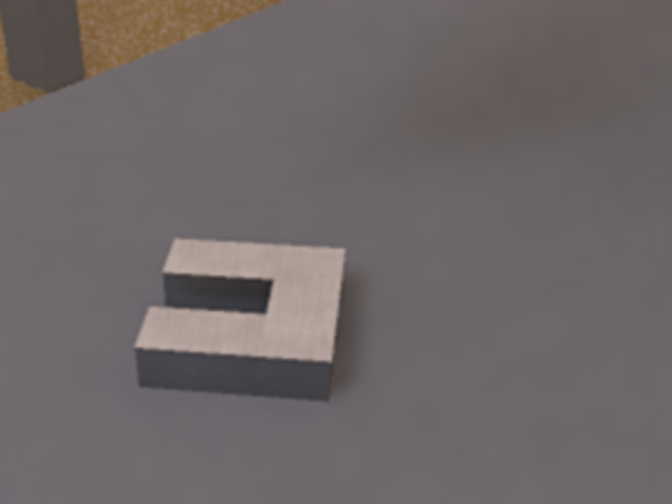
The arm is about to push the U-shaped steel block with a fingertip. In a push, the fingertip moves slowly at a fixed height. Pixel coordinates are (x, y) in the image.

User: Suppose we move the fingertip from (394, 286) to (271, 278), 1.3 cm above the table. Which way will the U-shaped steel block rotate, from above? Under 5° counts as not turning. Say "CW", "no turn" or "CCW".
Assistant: CCW
